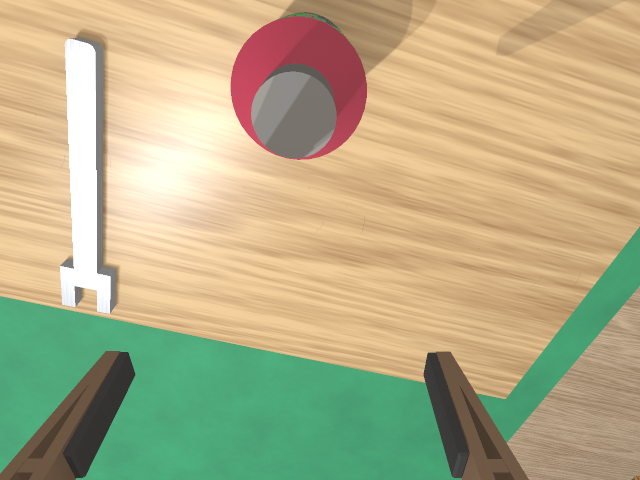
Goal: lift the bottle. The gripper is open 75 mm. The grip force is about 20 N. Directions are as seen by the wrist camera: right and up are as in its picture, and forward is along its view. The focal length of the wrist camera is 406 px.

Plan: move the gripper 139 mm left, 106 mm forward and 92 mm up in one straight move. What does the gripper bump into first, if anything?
Nothing

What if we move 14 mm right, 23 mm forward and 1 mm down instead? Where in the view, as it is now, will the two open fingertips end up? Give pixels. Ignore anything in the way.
(211, 344) and (450, 345)

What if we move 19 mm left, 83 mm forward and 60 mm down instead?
(175, 438) and (338, 438)

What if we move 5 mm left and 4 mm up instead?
(115, 345) and (407, 345)

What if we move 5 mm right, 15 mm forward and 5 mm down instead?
(174, 362) and (429, 362)
